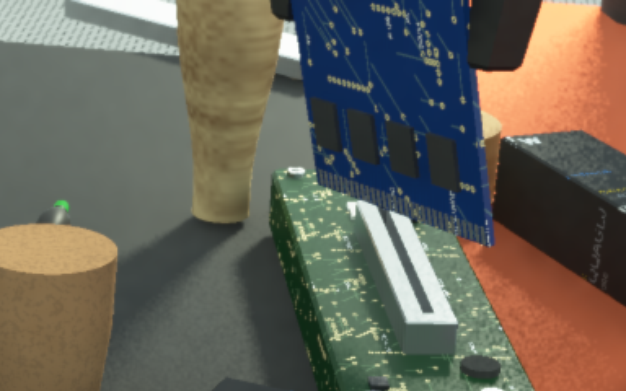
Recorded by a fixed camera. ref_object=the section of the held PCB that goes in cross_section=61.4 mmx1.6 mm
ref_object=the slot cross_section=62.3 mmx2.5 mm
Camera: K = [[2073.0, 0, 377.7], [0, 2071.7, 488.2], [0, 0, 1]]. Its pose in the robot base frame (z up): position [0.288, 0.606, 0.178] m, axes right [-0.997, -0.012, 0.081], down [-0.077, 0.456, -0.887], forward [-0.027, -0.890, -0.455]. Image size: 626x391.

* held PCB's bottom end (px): (401, 213)
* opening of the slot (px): (403, 256)
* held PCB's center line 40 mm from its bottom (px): (377, 20)
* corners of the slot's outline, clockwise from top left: (376, 206), (387, 206), (435, 313), (422, 313)
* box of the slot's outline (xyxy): [376, 206, 435, 313]
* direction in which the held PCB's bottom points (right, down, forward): [0.12, 0.89, 0.45]
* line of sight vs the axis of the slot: 69 deg
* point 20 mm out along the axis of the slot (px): (412, 166)
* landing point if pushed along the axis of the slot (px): (396, 275)
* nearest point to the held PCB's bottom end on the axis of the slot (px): (409, 195)
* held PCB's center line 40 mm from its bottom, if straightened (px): (419, 20)

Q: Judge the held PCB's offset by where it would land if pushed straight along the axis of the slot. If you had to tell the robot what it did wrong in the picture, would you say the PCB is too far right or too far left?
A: I'd say it's too far left.

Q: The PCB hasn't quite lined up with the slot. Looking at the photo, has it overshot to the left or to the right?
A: It has overshot to the left.

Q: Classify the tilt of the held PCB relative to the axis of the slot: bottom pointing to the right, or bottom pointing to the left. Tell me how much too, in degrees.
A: right, 12 deg

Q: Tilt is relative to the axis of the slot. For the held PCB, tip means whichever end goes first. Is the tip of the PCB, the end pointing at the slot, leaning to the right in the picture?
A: Yes

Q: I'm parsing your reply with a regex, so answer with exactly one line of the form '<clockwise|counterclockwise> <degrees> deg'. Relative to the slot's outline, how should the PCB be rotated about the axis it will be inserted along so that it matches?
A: clockwise 26 deg

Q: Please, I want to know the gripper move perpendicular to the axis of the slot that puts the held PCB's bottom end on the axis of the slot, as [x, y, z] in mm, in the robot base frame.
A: [-1.6, -11.4, 0.0]

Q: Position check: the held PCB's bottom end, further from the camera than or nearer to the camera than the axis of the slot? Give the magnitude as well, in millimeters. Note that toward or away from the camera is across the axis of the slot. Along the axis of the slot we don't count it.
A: nearer, 11.5 mm

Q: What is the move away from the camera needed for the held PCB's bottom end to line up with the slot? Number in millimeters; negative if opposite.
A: 11.5

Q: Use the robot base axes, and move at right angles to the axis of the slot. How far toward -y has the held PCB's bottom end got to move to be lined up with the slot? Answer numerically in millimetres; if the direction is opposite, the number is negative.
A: 11.4

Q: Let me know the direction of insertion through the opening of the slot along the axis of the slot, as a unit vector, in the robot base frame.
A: [0.00, 0.00, -1.00]

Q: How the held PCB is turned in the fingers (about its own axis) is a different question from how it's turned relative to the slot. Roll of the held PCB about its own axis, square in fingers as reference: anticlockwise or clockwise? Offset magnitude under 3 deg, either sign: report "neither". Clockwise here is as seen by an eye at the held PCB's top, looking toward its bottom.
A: neither
